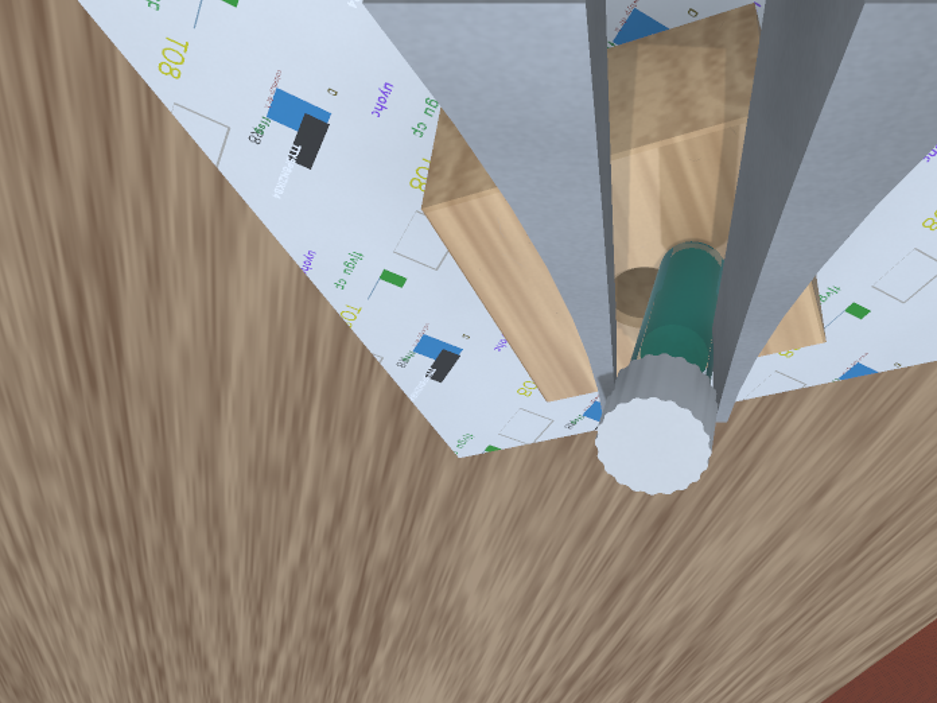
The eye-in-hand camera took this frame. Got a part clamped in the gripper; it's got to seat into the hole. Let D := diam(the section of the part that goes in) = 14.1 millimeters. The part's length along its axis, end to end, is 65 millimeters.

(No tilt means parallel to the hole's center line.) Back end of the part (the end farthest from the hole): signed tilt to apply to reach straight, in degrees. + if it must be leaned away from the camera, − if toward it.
20°

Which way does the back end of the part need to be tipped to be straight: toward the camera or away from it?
The back end needs to be tipped away from the camera.

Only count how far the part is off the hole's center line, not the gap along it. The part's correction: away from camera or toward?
Away from the camera.

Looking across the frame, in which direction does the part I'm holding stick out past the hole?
To the right.

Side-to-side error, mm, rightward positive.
10.5 mm

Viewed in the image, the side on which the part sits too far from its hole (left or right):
Right

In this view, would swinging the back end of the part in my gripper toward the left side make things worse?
Yes
